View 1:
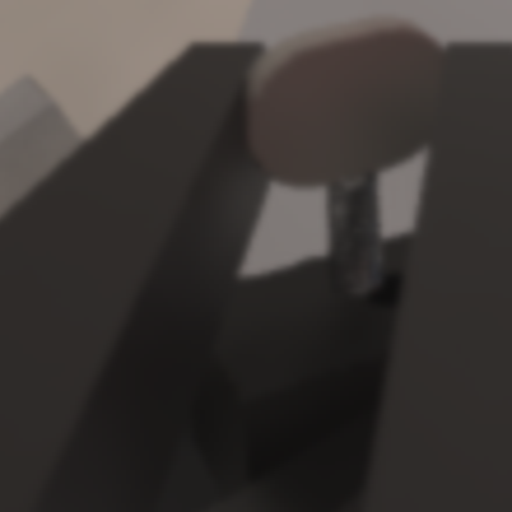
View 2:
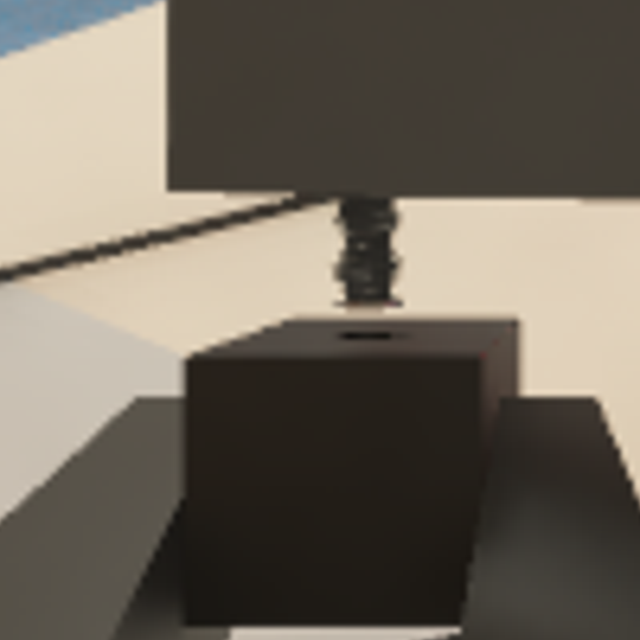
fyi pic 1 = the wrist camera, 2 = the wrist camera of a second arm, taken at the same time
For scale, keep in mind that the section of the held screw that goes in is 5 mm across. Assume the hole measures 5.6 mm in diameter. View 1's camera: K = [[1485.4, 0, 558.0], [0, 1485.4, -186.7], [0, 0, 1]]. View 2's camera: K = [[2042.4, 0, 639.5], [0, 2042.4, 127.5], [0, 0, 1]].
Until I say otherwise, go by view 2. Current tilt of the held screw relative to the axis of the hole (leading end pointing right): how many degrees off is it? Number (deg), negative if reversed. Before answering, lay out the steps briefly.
Leading end at (367, 307)
10 mm back along its center line: (368, 155)
If it were straight, that would be at (368, 155)
The difference has a component of 0.0 px left
At about 15.25 px/mm, that's 0.0 / 15.25 = 0.0 mm
Its back end leans asin(0.0 / 10) = 0° that way
Answer: 0

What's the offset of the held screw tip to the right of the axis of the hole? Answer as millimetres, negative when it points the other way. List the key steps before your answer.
Leading end at (367, 307), hole at (371, 335)
Gap along the axis ≈ 2.1 mm
Pushed straight in, it lands at (367, 339)
Its miss has a component of 4.2 px left
Scale that way ≈ 15.09 px/mm
Offset = 4.2 / 15.09 = 0.3 mm
Answer: -0.3

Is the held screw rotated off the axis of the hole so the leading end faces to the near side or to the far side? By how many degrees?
0 degrees

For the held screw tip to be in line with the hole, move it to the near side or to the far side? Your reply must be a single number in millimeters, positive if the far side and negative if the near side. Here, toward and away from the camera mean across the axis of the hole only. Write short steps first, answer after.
View 2: leading end at (367, 307), hole at (371, 335)
View 1: leading end at (356, 281), hole at (392, 289)
Let g be the gap along the axis, d the offset away from view 2's camera, and s the offset to the right in view 2
s ≈ -0.3 mm
In view 2 it looks 1.8 mm out along the axis: 1.0 g + 0.07 d = 1.8
In view 1 it looks -3.3 mm across the axis (right is positive): 0.87 d + 0.5 s = -3.3
Solving: g = 2.1 mm, d = -3.6 mm
Answer: 3.6

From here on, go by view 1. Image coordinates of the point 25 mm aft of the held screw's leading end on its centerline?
(345, 31)

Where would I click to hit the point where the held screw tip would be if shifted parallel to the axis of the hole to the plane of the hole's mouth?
(357, 301)

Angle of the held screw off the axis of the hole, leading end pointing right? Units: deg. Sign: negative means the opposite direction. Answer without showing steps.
0

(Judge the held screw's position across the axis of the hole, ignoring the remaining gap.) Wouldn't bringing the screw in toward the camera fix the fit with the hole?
No

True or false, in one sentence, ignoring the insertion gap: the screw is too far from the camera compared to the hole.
False, it is not too far from the camera.
